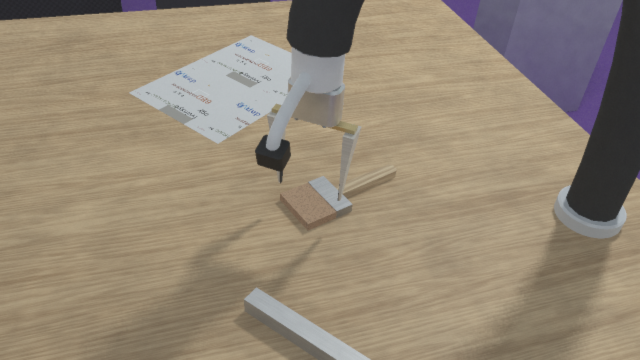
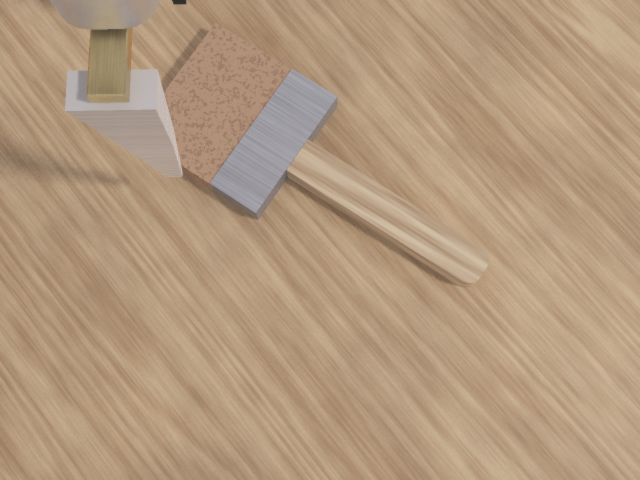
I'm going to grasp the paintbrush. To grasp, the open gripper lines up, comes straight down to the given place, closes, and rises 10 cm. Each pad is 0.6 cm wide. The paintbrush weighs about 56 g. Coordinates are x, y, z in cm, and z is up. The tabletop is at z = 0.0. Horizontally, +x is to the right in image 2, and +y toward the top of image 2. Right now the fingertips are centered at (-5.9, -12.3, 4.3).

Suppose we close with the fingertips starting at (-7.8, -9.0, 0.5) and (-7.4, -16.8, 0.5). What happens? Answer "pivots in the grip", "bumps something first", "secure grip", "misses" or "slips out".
slips out
